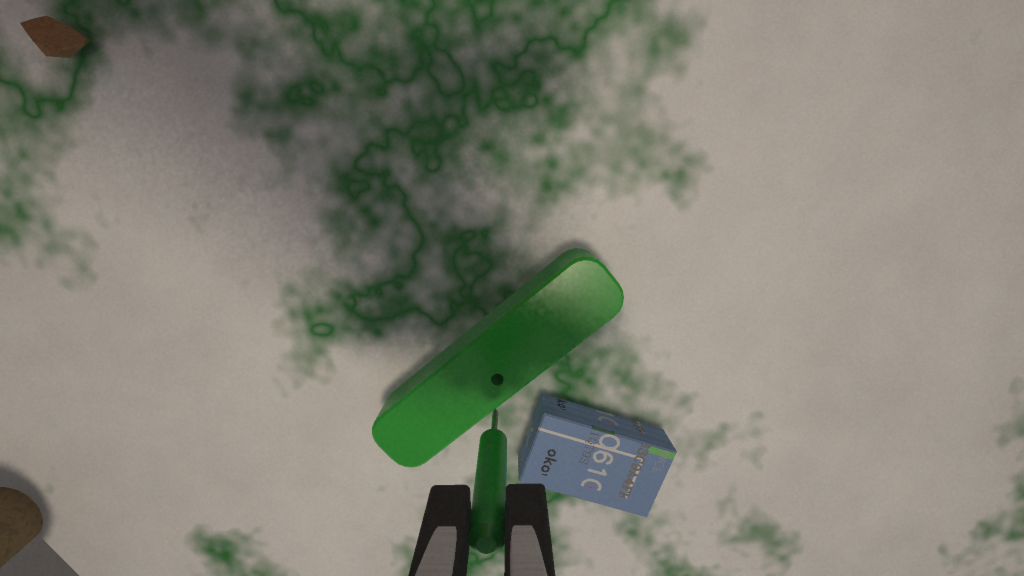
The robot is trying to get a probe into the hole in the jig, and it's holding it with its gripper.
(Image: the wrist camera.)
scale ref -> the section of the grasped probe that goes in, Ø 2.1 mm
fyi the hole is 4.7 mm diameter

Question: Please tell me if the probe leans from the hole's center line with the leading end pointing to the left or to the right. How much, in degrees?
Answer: Right, 0.2°
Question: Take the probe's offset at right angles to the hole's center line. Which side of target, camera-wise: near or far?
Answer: Far.
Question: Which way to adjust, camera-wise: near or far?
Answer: Near.
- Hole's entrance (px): (497, 380)
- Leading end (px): (495, 408)
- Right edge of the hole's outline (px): (503, 380)
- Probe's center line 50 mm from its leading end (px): (488, 506)
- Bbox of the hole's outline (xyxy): [490, 374, 503, 386]
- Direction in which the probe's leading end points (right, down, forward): [0.00, -0.23, 0.97]
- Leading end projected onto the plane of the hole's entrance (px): (496, 400)
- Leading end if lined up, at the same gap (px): (496, 387)
